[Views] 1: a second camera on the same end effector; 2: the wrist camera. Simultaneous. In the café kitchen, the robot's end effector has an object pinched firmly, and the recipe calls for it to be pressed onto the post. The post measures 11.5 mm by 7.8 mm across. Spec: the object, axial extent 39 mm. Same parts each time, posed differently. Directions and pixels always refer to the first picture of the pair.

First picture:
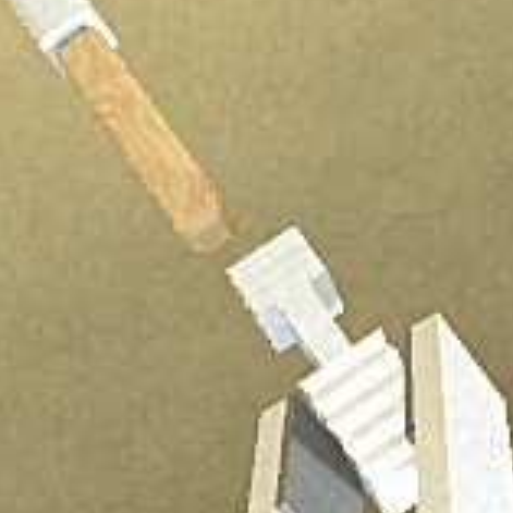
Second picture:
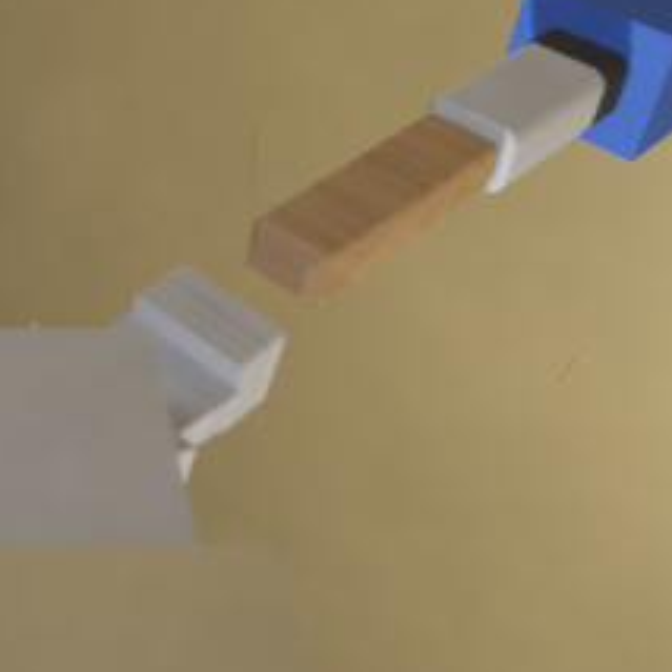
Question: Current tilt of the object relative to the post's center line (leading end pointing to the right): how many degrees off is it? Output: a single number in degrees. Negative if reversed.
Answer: 0

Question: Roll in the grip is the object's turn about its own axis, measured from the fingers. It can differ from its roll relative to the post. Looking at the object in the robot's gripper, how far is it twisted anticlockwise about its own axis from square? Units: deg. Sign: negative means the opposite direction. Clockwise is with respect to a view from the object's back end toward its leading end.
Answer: -20

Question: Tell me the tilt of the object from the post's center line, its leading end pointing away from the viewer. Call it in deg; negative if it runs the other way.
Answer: 3

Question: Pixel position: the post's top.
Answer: (214, 236)

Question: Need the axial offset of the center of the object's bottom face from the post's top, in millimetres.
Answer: 10

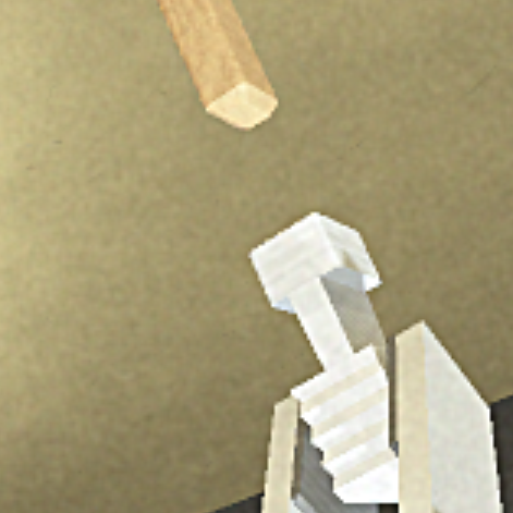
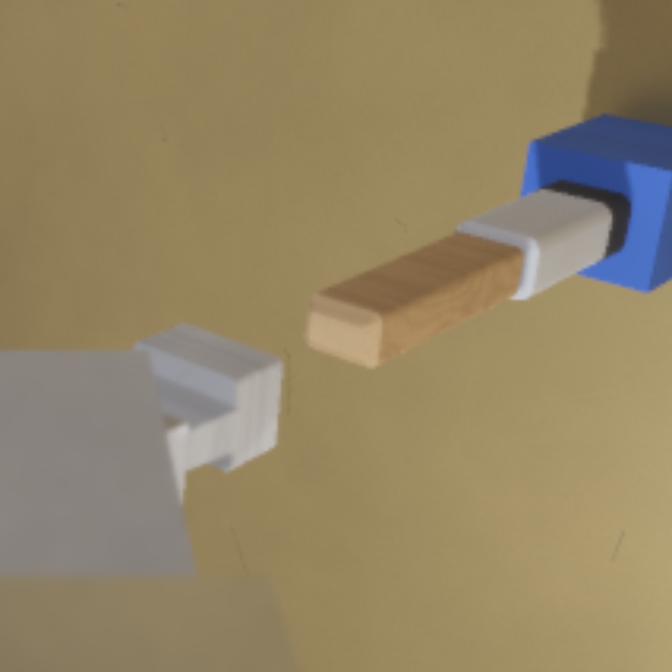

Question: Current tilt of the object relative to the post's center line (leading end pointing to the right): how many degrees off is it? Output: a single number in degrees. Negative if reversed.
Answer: 0

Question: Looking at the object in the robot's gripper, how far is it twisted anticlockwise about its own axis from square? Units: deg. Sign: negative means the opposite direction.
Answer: 0

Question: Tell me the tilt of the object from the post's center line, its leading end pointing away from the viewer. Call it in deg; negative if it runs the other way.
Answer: 0

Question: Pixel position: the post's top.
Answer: (246, 115)

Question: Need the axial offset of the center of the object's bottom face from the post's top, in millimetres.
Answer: 22

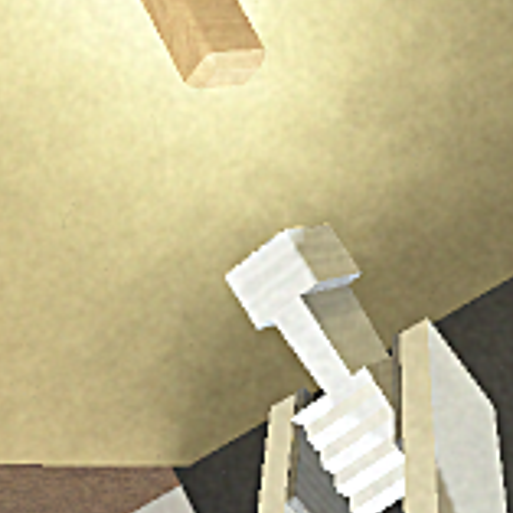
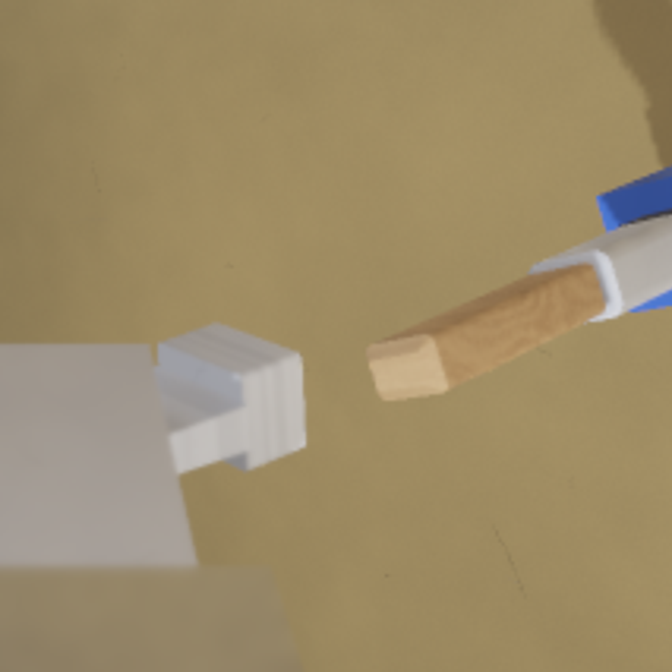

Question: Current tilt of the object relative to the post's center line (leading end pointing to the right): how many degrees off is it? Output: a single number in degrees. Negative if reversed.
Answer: -5

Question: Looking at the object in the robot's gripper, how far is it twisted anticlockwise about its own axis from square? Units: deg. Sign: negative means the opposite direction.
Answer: 6

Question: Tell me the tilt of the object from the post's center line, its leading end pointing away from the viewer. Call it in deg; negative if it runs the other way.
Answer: -6

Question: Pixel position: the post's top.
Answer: (231, 77)

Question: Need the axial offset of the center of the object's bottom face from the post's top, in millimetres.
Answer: 25
